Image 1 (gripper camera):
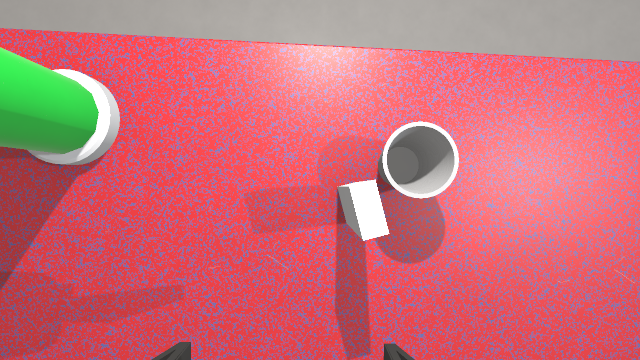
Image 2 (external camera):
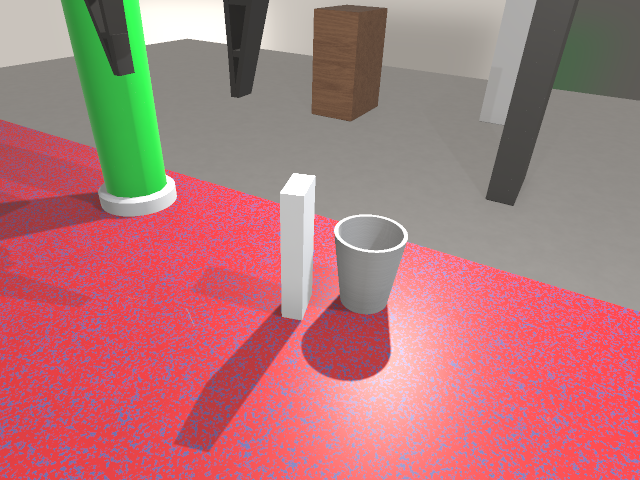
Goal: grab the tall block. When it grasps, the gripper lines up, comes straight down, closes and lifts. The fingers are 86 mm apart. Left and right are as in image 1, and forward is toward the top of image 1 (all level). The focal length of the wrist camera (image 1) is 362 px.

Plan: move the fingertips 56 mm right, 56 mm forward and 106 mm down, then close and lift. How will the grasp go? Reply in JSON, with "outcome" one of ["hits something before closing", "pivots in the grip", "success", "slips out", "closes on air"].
{"outcome": "success"}

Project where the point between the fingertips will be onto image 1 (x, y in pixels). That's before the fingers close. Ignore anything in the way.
(372, 213)

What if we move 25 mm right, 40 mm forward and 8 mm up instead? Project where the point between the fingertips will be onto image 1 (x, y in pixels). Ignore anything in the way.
(345, 271)

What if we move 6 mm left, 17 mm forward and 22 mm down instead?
(279, 302)

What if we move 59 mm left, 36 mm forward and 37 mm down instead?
(184, 260)

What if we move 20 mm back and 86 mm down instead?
(296, 327)
